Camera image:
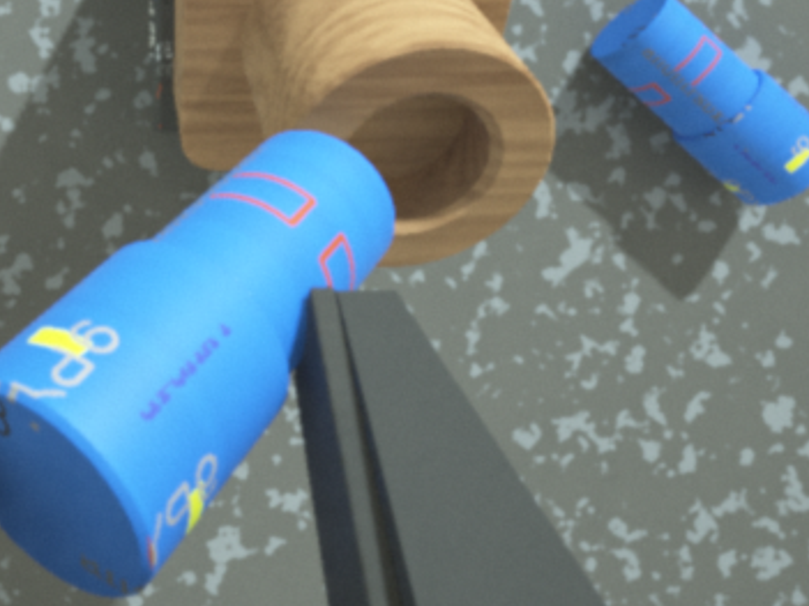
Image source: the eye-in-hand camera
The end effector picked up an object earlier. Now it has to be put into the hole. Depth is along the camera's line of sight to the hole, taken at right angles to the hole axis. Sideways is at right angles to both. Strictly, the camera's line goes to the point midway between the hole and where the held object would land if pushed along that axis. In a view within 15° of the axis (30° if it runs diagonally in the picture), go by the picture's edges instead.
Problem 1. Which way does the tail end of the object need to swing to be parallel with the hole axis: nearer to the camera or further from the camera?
Further

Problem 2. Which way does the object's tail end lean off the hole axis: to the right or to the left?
Left

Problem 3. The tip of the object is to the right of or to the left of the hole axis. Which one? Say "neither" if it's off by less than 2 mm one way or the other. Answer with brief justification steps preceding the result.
Tip at (317, 204), hole at (417, 166)
Gap along the axis ≈ 7.7 mm
Pushed straight in, it lands at (301, 158)
Its miss has a component of 102.9 px to the left
Scale that way ≈ 9.78 px/mm
Offset = 102.9 / 9.78 = 10.5 mm
=> Left

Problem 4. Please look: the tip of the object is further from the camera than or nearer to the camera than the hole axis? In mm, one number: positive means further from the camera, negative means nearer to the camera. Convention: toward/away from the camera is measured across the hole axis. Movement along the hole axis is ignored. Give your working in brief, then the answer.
Tip at (317, 204), hole at (417, 166)
Gap along the axis ≈ 7.7 mm
Pushed straight in, it lands at (301, 158)
Its miss has a component of 50.9 px nearer to the camera
Scale that way ≈ 7.51 px/mm
Offset = 50.9 / 7.51 = 6.8 mm
=> -6.8
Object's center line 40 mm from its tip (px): (42, 491)
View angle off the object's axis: 41°
